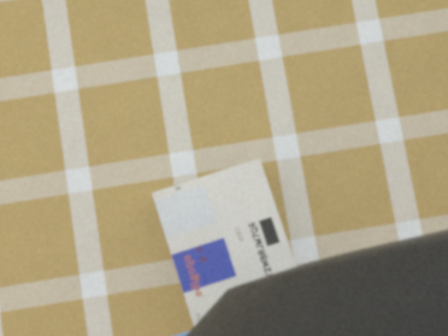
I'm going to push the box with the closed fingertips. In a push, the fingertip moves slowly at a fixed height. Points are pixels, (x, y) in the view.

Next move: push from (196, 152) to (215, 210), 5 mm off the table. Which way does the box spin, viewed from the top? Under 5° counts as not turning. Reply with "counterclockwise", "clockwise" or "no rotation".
no rotation
